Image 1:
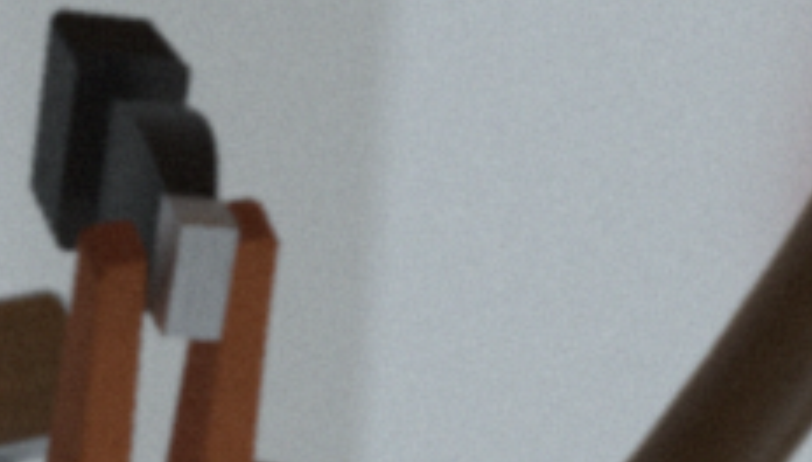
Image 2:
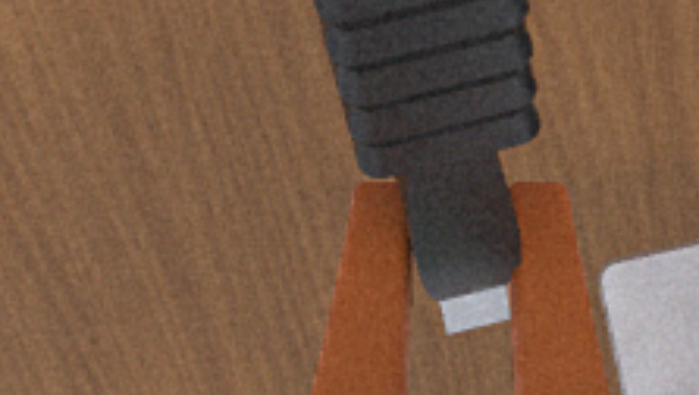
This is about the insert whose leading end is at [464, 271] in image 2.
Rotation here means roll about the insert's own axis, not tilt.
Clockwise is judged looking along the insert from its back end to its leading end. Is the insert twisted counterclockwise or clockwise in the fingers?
counterclockwise

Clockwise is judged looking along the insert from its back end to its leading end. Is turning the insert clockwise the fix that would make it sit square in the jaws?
yes
